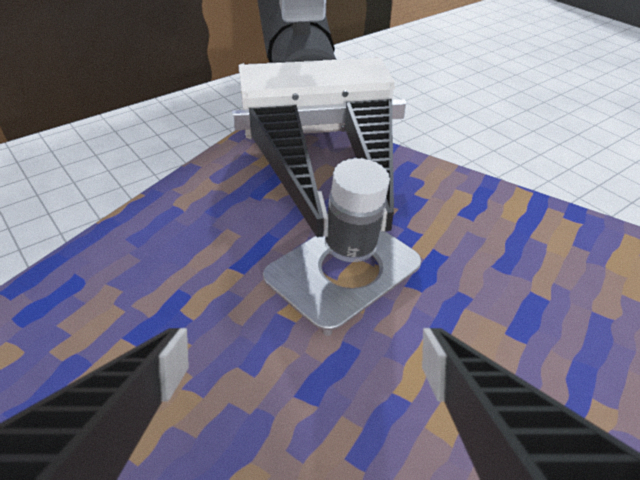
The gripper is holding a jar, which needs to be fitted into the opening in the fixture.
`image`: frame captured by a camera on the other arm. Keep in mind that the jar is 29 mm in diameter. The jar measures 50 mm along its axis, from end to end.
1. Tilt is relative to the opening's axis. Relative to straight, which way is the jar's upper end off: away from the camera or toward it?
Its upper end is off toward the camera.

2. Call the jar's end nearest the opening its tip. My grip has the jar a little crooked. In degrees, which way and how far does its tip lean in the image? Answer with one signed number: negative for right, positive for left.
4°

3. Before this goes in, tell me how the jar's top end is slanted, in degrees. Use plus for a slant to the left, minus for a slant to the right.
-4°

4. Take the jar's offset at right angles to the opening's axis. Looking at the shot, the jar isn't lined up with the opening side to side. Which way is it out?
Left

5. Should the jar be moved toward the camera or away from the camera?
toward the camera
